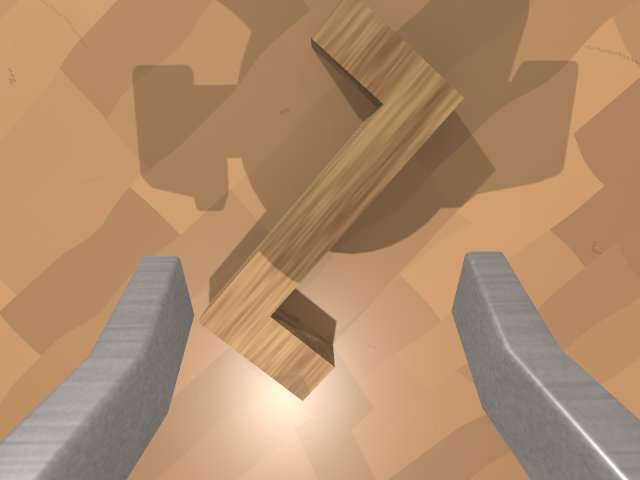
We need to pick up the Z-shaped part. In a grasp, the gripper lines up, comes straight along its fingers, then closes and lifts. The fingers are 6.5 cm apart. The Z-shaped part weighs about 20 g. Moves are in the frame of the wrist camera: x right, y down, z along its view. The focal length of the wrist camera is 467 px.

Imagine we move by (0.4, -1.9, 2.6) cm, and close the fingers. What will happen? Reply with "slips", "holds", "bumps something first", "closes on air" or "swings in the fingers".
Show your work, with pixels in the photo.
Open fingertips: (227, 216) and (447, 213)
Their height above the table: 1.0 cm
Way in: clear.
The fingers overlap it by 1.0 cm from their tips.
Width at the pads: 3.5 cm
Once gripped, the pads press on it head-on.
Weight: about 20 g
Center of mass: (323, 211)
The pads can hold that.
Answer: holds

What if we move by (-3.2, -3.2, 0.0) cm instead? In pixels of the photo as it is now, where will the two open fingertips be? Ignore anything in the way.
(55, 156) and (325, 153)

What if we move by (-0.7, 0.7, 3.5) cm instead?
(197, 300) and (403, 297)

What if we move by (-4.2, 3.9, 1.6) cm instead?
(50, 425) and (286, 422)
